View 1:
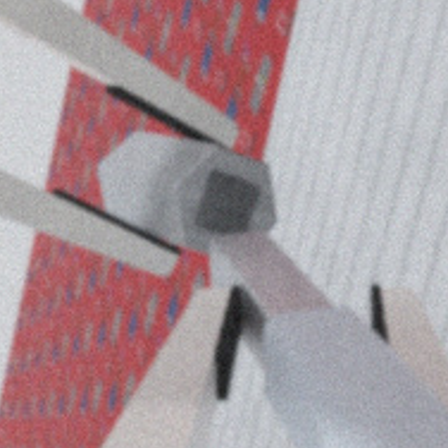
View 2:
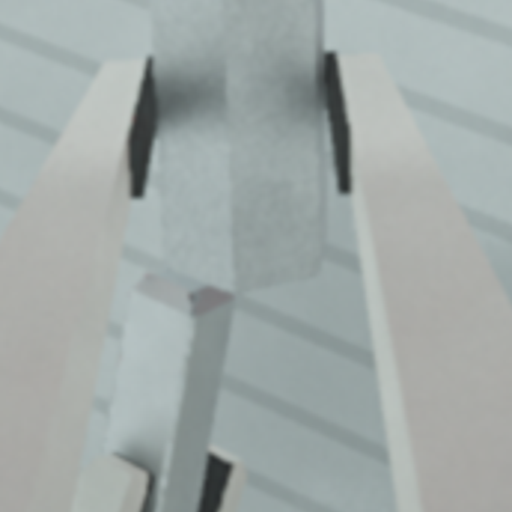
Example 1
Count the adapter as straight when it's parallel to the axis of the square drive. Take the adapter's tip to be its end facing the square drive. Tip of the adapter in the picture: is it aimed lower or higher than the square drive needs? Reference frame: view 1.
higher
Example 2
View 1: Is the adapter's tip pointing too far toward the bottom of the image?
No
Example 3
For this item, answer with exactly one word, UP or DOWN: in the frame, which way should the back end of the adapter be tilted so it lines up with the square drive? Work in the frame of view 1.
UP
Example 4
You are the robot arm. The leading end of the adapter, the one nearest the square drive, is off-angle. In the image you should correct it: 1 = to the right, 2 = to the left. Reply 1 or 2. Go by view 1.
2
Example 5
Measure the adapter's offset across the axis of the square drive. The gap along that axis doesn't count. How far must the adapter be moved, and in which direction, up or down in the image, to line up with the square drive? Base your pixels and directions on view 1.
7 mm down
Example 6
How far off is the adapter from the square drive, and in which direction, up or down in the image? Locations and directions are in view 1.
7 mm up
